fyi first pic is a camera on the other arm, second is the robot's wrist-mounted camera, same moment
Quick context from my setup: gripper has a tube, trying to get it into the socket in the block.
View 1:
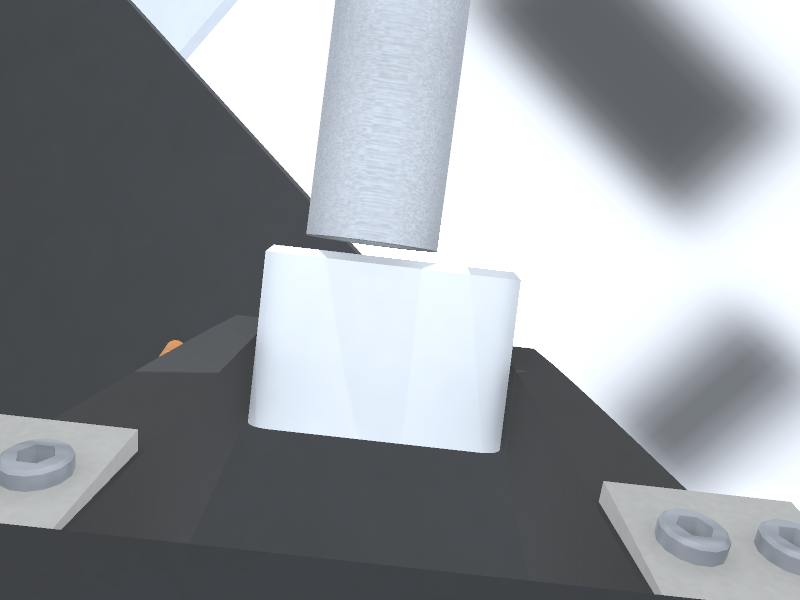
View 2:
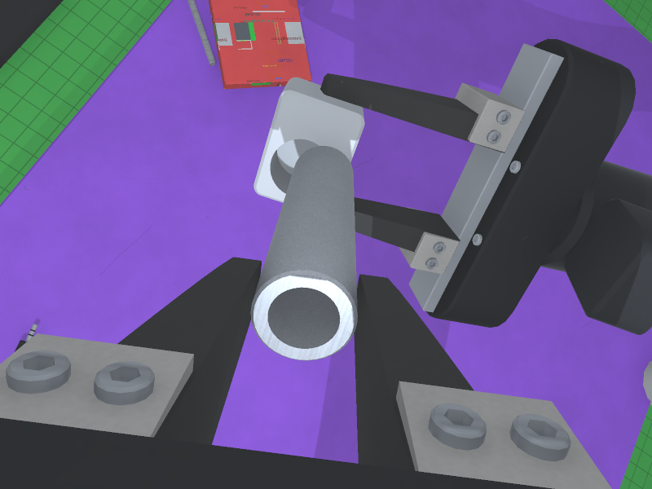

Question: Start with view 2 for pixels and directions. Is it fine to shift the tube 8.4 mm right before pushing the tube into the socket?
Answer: No. That move goes the wrong way. Move the tube 8.4 mm left. Then slide it straight in.

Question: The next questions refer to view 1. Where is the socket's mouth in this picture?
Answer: (365, 255)

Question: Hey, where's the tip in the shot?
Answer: (372, 243)

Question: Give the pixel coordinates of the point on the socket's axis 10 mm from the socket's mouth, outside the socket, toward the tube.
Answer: (371, 199)

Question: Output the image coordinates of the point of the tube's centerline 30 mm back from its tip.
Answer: (395, 59)

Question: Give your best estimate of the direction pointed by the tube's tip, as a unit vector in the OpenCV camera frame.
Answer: [-0.13, 0.99, 0.04]

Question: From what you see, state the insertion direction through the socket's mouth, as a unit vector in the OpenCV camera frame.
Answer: [-0.11, 0.99, 0.06]

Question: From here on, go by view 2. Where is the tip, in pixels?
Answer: (323, 175)

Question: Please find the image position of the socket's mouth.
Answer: (300, 169)

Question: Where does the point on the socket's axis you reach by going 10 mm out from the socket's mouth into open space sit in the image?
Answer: (298, 178)

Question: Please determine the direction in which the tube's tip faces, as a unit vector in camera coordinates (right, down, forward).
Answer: [0.04, -0.43, 0.90]

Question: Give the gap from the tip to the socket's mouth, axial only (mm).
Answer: 2.1 mm

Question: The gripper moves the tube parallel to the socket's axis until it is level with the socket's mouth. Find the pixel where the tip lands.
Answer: (323, 173)

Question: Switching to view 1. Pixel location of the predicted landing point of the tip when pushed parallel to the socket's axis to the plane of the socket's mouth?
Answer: (370, 255)
